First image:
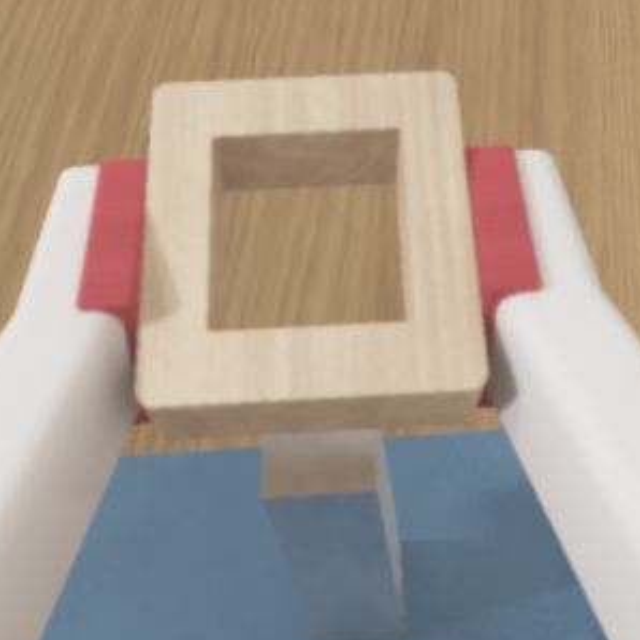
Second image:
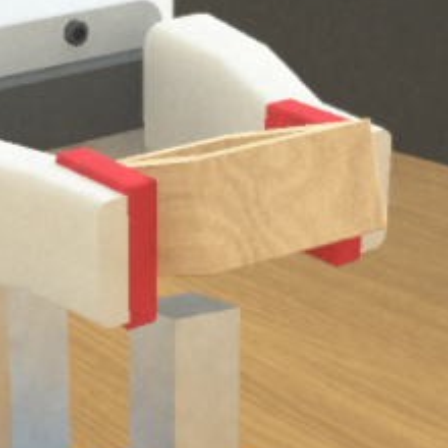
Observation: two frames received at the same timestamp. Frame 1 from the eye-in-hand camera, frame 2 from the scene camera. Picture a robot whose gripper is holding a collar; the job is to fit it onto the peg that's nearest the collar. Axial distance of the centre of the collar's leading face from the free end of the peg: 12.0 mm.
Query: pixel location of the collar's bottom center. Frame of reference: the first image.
(312, 273)
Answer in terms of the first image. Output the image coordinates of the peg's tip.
(318, 434)
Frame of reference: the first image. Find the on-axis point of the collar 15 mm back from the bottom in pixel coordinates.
(309, 231)
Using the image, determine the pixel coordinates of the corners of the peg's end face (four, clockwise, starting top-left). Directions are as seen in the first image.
(264, 382), (372, 374), (377, 490), (261, 498)
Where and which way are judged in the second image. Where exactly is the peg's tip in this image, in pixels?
(183, 305)
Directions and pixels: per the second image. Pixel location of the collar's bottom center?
(233, 252)
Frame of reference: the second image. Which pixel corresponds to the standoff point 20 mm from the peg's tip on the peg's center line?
(183, 189)
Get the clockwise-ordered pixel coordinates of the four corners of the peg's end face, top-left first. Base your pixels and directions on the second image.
(128, 303), (192, 291), (239, 307), (174, 319)
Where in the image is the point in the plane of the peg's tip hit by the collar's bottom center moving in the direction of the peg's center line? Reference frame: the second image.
(232, 323)
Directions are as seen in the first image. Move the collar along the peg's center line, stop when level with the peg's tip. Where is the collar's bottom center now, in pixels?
(322, 319)
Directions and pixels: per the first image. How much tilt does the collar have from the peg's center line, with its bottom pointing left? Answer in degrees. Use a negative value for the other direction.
2
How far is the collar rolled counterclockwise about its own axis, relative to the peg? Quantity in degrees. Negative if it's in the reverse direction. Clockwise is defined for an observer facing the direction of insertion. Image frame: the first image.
0
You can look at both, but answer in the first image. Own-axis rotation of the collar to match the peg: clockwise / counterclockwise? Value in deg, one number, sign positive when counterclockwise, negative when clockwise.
0
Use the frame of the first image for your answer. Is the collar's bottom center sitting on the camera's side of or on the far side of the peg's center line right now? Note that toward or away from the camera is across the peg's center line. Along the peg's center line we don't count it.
far side
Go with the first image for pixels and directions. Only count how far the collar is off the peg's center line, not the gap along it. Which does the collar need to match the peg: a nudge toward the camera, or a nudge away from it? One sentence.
It needs a nudge toward the camera.
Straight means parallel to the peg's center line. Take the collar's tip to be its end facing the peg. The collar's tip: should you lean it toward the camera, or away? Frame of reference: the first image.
toward
